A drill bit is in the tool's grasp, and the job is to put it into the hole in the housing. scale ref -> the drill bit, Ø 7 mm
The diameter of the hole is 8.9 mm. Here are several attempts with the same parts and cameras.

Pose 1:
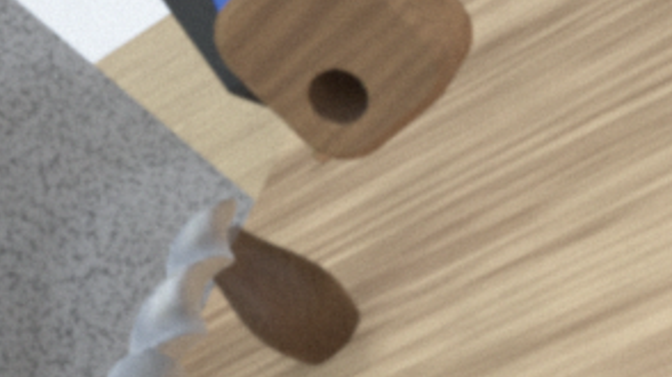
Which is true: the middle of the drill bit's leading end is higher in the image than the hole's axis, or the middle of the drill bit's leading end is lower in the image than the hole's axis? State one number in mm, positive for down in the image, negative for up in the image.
+7.2
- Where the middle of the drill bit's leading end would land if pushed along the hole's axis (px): (287, 144)
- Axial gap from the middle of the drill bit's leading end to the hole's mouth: 27.3 mm

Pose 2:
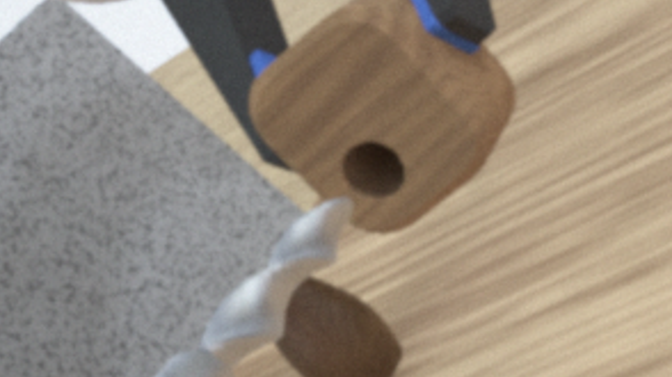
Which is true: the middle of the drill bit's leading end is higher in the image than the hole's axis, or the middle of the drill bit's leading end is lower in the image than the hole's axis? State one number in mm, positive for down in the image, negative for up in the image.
0.0
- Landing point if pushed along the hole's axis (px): (373, 171)
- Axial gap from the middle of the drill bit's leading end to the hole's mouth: 16.5 mm
